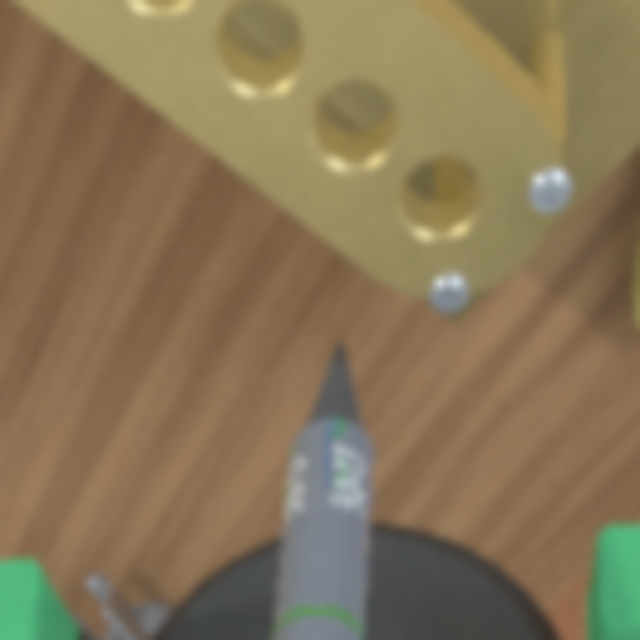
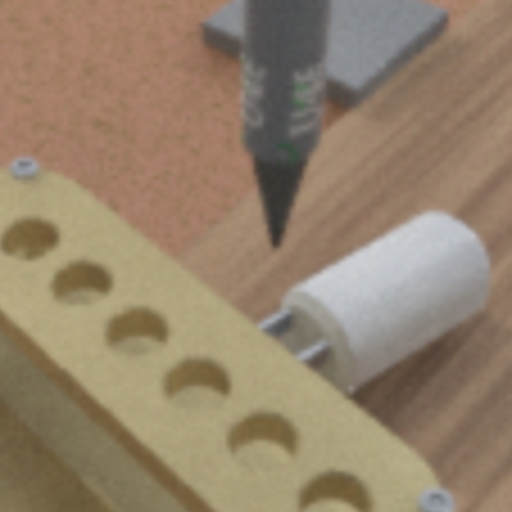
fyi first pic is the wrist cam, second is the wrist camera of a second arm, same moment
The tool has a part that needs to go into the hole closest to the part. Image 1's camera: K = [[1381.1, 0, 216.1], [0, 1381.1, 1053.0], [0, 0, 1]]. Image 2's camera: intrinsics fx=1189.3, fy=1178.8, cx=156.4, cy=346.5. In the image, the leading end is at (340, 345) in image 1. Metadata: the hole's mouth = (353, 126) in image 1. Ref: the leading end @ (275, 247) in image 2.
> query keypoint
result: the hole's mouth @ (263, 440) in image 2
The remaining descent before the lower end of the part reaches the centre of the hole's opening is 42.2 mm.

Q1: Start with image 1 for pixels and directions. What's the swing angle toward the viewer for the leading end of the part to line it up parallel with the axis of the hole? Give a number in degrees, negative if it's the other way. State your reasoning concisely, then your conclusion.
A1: If it were straight, the part would be seen about 38° from end-on
It's seen about 38° from end-on
Its tail end leans 38 - 38 = 0°
Final answer: 0
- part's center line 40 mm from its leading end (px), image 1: (321, 600)
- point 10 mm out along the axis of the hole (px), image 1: (350, 174)
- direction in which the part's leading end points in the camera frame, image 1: [0.09, -0.90, 0.42]
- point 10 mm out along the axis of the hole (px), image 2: (265, 400)
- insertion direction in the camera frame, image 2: [0.03, 0.66, 0.75]
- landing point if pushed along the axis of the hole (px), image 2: (264, 440)
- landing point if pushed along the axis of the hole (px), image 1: (355, 127)
